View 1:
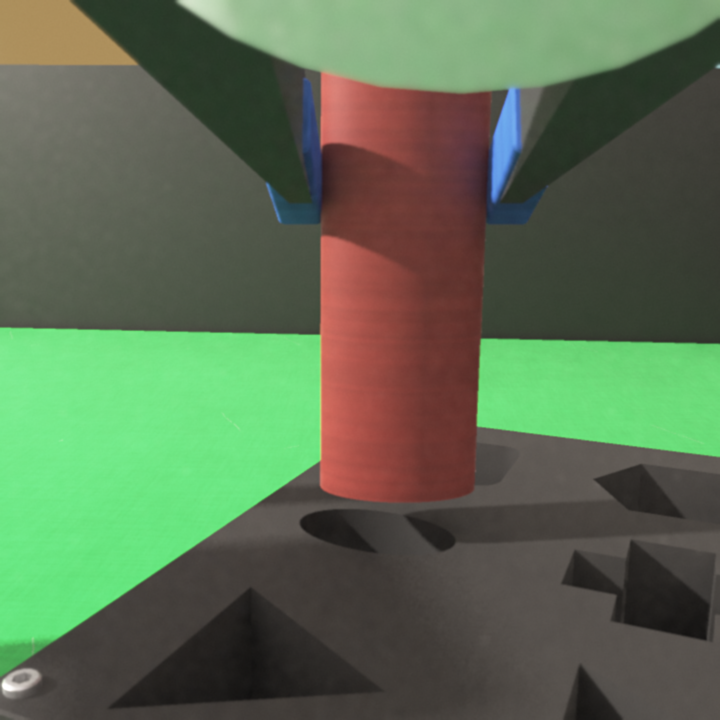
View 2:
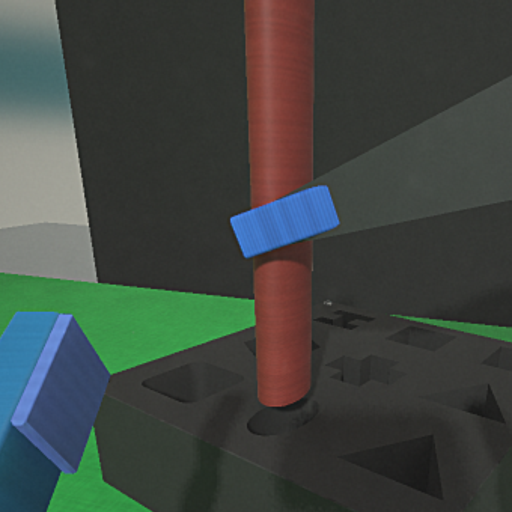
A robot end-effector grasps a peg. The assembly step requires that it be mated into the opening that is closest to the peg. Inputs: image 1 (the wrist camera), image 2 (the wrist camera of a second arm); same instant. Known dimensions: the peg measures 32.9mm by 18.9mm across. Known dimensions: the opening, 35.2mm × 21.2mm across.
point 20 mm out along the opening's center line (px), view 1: (377, 441)
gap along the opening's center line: 9.7 mm
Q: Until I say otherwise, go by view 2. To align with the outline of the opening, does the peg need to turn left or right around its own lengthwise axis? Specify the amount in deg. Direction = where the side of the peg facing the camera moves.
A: 22° left
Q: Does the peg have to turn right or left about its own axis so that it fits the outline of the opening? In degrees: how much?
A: 22° left
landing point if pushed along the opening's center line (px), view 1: (396, 528)
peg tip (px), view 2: (285, 388)
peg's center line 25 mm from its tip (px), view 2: (284, 327)
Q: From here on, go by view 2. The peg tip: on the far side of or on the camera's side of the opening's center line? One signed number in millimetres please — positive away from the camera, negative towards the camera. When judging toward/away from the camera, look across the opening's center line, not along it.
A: 4.6
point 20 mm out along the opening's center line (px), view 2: (284, 368)
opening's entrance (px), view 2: (284, 415)
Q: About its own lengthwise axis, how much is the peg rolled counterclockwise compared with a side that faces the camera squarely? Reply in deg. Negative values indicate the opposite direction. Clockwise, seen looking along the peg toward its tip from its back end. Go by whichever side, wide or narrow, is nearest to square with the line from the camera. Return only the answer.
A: -19
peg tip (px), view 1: (397, 485)
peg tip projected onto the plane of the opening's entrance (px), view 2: (285, 410)
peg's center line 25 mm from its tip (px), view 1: (399, 371)
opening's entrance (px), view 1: (375, 530)
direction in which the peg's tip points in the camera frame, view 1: [-0.01, 0.98, 0.21]
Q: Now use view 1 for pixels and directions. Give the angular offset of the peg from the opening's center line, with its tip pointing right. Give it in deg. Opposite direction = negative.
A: 0
